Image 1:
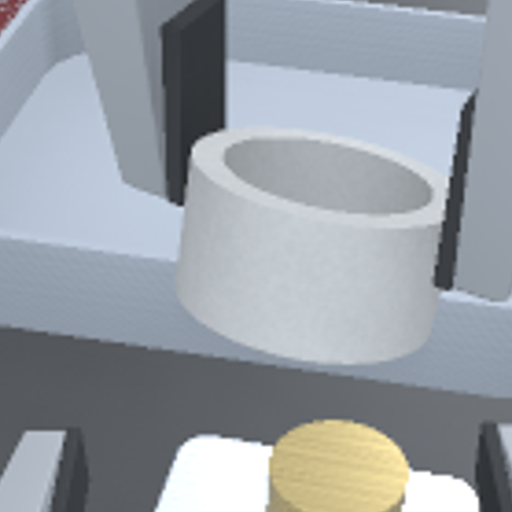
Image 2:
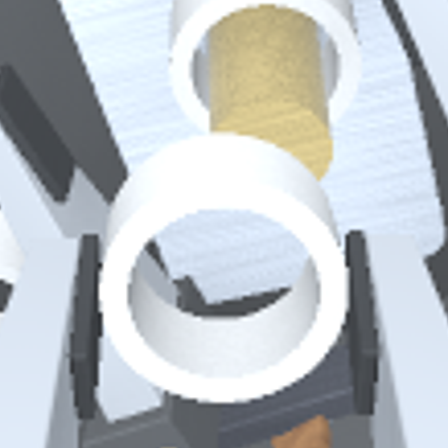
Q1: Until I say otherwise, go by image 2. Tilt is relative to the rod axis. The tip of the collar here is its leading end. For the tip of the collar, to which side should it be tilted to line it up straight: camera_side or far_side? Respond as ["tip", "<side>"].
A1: ["tip", "camera_side"]
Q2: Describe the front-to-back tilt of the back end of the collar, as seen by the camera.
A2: Leaning toward the camera
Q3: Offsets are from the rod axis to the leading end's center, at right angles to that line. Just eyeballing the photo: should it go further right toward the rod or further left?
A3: It should go further right.
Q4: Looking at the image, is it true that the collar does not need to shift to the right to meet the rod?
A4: No
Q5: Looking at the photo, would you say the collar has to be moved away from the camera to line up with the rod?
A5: Yes
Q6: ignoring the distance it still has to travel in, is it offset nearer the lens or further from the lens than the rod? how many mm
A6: nearer the lens, 2.0 mm
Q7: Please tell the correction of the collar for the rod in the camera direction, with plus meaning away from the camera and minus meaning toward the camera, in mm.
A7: +2.0 mm
